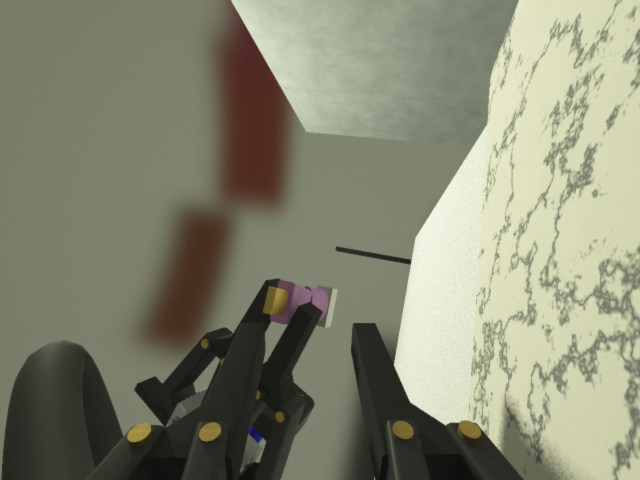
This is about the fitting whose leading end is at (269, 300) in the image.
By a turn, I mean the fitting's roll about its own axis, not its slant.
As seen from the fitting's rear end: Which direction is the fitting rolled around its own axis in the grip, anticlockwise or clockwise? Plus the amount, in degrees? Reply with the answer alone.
22.9 degrees clockwise

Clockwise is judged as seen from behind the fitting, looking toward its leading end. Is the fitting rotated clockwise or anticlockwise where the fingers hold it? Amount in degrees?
22.9 degrees clockwise

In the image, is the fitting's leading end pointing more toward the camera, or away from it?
toward

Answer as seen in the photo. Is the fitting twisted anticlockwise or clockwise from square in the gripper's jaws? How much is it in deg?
22.9 degrees anticlockwise

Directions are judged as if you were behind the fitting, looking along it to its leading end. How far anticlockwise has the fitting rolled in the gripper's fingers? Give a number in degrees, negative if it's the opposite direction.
-22.9
